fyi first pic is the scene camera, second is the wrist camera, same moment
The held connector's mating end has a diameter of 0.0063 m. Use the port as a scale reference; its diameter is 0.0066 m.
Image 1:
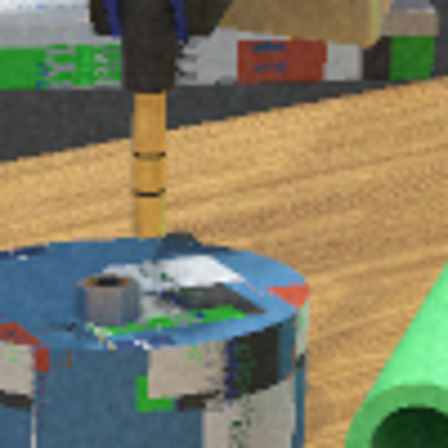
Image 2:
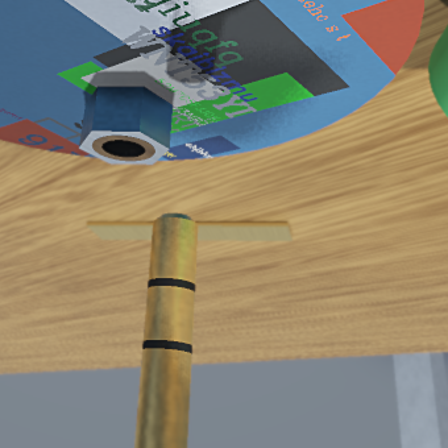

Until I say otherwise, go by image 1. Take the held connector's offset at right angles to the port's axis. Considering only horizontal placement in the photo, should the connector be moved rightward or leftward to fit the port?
It should be moved leftward.
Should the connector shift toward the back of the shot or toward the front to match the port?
Toward the back
